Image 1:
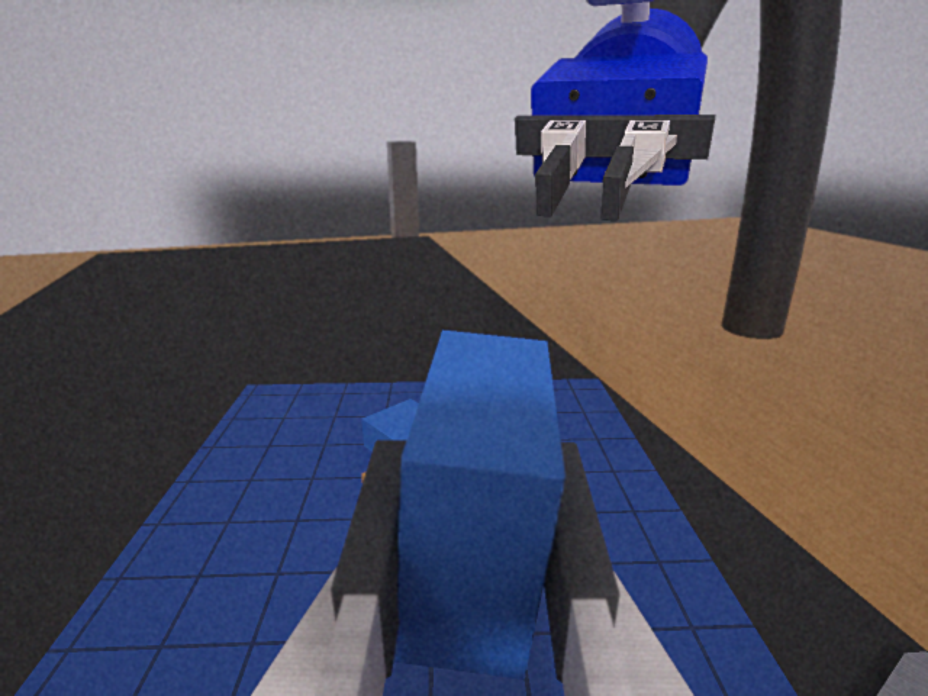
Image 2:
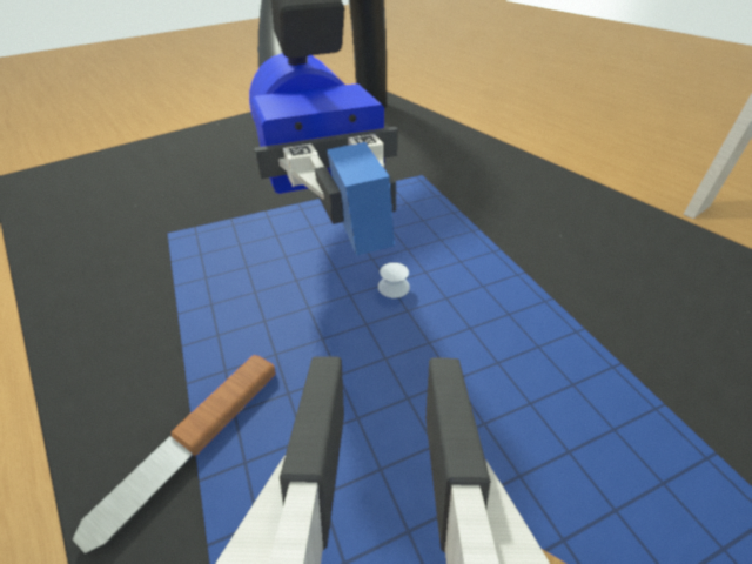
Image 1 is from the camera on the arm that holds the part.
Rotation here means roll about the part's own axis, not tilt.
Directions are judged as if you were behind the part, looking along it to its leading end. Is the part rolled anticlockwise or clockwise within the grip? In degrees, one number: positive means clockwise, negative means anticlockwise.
4.6
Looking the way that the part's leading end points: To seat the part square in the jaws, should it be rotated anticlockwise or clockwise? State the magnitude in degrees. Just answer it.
anticlockwise, 4.6 deg
